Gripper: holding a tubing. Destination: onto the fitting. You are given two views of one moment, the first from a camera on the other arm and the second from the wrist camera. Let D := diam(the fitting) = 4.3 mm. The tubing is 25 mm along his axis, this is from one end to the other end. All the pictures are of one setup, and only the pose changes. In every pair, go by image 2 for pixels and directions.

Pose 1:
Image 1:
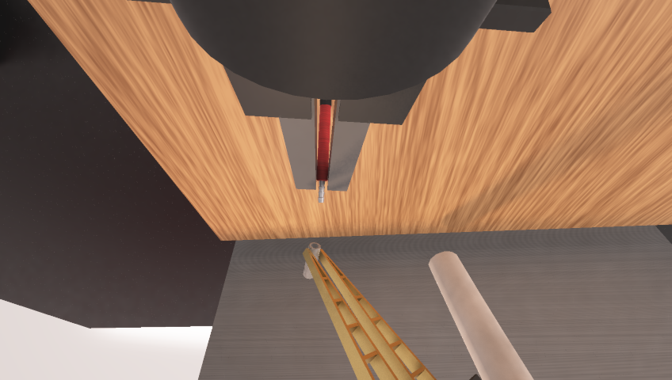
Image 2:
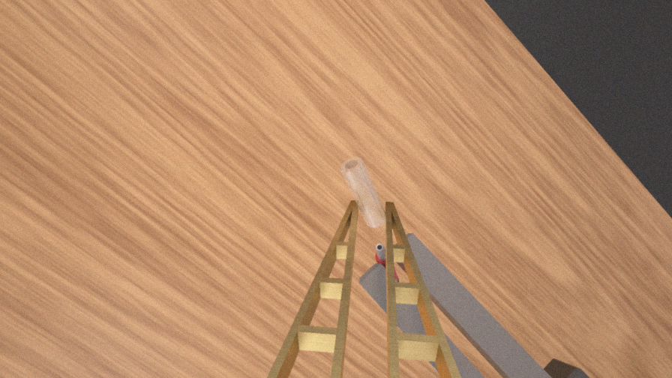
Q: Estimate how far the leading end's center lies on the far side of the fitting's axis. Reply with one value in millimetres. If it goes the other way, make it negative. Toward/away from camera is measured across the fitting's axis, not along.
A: 0.7

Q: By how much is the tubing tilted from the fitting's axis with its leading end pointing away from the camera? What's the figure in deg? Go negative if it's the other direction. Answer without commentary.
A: -28.9

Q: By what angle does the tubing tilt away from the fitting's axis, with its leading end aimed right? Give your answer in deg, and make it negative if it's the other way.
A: 4.2

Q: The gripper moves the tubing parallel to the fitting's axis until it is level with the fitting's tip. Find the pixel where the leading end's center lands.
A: [384, 243]

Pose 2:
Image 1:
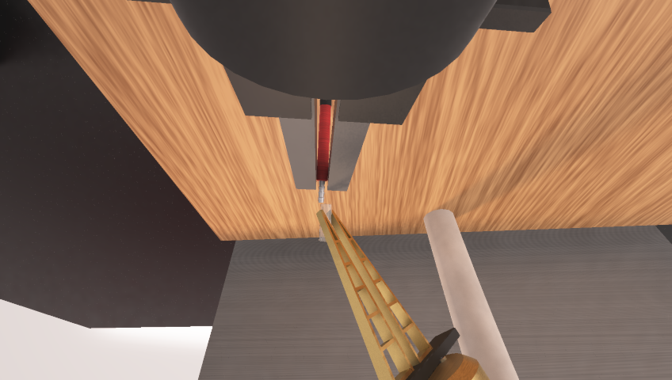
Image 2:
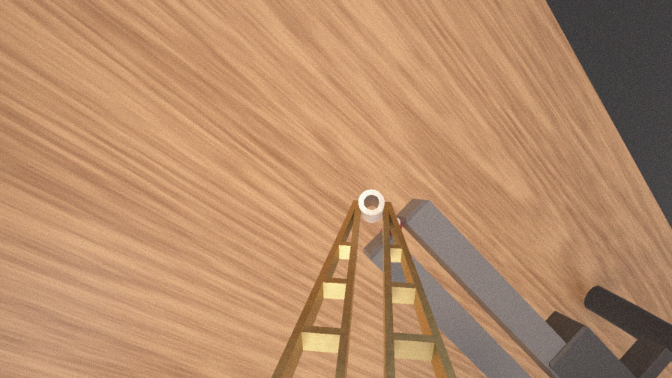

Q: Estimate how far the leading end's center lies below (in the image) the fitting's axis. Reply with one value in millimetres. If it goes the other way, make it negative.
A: -3.6

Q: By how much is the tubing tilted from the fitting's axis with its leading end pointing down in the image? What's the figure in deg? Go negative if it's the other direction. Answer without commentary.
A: 0.0

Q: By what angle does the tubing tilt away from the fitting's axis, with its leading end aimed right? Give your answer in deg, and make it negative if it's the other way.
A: 0.5

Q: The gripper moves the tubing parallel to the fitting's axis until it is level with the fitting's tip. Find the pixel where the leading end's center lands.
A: [371, 212]

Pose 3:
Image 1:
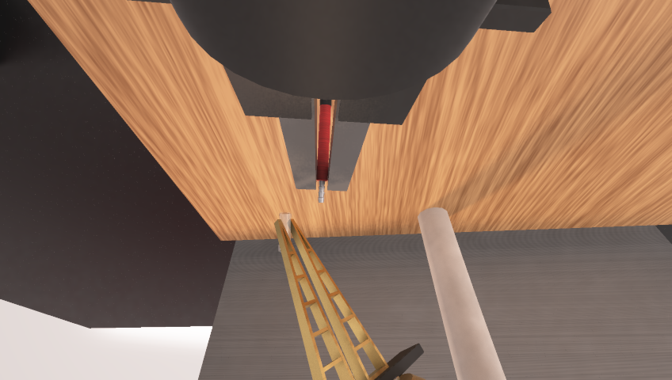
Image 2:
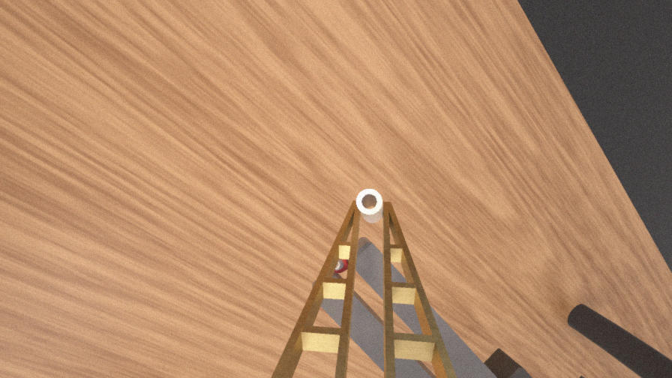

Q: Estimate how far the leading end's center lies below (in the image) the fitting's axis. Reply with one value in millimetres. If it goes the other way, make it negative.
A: -19.1

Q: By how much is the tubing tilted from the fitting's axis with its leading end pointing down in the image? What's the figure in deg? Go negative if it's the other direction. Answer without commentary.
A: 0.4

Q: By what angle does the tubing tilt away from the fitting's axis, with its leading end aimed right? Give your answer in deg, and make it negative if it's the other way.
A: 2.6

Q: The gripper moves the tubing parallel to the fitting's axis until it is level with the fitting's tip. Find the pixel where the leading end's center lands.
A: [372, 215]

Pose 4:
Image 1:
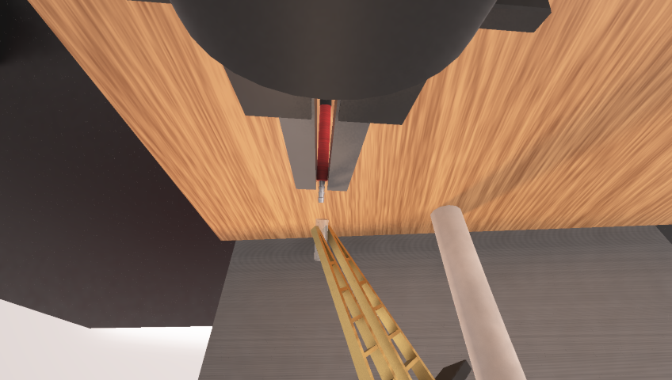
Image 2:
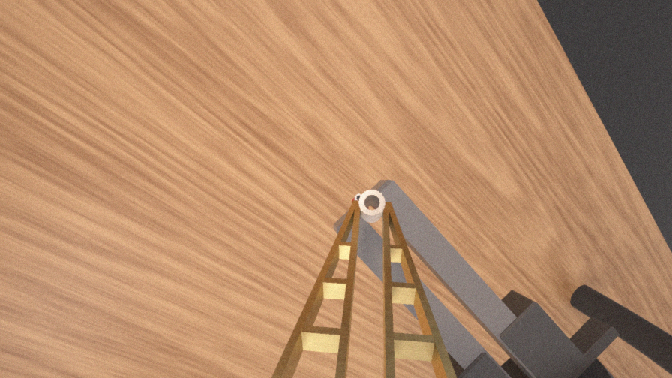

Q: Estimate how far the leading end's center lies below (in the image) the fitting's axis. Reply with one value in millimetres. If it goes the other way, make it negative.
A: 7.0

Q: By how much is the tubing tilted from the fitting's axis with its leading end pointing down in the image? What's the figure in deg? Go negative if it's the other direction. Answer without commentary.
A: 0.0

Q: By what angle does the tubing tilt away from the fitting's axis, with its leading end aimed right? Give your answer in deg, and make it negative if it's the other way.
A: 0.0

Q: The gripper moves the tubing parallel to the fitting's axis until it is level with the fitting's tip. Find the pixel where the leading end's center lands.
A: [371, 215]
